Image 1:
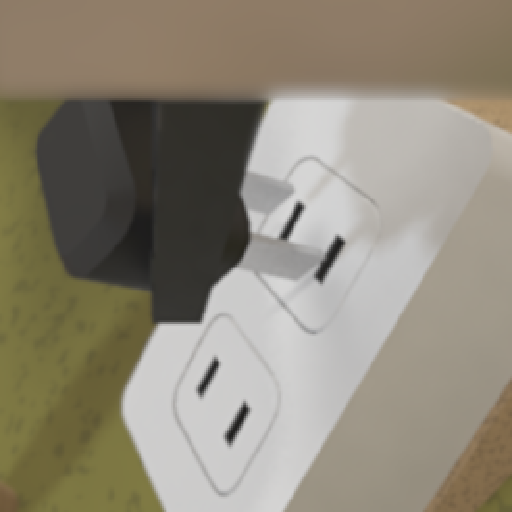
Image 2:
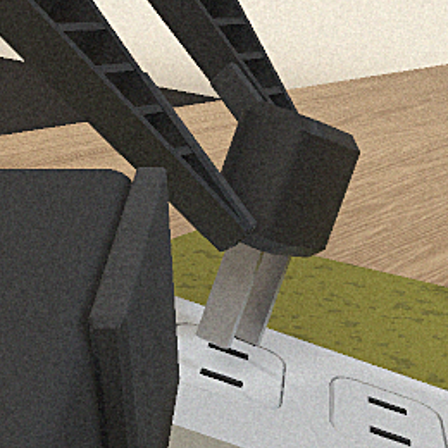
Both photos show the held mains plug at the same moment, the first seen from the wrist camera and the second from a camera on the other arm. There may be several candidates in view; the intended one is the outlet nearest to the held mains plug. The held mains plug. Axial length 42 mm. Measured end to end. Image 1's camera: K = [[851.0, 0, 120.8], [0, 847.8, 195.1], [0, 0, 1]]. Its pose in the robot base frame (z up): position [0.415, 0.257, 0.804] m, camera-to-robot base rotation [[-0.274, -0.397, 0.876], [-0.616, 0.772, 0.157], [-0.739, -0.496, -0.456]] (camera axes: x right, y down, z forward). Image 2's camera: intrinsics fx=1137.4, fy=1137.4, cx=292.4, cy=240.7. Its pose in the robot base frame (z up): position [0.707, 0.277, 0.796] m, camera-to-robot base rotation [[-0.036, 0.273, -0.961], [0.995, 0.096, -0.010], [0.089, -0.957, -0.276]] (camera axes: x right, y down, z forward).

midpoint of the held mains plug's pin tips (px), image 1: (296, 232)
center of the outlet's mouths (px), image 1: (309, 240)
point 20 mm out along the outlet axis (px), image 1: (203, 204)
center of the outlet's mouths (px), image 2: (225, 363)
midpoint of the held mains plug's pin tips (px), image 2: (227, 341)
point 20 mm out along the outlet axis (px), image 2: (262, 262)
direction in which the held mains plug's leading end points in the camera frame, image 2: [-0.34, 0.94, 0.09]
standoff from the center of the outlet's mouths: 4 mm
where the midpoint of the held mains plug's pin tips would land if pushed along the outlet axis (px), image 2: (221, 360)
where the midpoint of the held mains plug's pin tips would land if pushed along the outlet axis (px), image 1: (315, 238)
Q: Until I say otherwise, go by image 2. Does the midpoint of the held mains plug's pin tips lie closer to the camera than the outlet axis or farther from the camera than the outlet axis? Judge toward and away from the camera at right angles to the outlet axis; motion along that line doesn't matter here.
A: farther
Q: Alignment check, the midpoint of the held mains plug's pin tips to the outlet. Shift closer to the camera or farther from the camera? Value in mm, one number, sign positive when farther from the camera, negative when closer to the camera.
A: -1
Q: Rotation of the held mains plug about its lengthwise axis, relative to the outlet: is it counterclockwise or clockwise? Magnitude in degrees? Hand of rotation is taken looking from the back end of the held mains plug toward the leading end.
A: clockwise, 25°
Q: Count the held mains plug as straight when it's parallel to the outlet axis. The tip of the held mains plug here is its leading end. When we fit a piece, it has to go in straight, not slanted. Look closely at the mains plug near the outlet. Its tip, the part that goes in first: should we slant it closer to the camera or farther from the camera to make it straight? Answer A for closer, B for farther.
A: B
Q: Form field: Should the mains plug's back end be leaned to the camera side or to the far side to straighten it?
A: The back end should be leaned 11° to the camera side.
